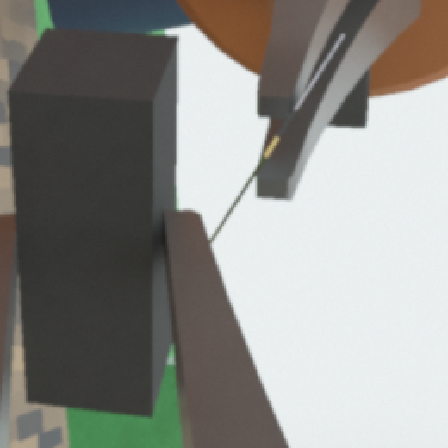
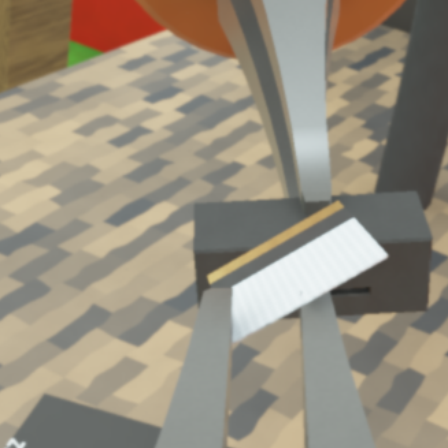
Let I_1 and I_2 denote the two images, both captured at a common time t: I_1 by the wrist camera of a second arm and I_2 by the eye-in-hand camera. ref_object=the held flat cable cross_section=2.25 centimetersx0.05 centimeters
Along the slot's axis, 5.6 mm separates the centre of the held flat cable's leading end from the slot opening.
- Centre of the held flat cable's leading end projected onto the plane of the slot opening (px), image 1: [217, 246]
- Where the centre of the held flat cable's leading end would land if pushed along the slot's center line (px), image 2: [271, 221]
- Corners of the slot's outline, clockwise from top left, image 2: [225, 296], [369, 288], [369, 293], [226, 301]
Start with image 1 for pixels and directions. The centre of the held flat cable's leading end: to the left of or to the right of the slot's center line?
Right
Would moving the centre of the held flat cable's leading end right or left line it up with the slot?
Left
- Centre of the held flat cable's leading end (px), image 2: [273, 239]
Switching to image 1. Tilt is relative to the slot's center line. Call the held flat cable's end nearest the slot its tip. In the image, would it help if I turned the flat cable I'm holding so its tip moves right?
Yes
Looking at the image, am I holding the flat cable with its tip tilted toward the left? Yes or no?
Yes
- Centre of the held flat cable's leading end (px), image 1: [223, 221]
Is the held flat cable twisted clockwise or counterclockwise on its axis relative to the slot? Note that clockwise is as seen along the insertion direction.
Counterclockwise
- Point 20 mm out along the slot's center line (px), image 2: [307, 369]
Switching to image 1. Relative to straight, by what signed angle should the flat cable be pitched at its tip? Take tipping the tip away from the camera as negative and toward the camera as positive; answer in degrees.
+10°
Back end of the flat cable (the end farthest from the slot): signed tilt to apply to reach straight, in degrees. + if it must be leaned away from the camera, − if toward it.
10°
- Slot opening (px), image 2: [297, 295]
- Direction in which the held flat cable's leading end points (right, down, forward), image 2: [-0.13, -0.35, 0.93]
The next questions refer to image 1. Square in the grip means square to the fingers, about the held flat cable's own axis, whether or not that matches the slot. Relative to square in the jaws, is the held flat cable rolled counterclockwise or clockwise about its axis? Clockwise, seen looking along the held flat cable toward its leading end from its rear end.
Counterclockwise
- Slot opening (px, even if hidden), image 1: [95, 206]
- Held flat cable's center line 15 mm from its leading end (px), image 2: [290, 269]
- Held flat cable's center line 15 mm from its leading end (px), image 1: [268, 152]
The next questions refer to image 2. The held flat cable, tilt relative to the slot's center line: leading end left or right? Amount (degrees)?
8 degrees left
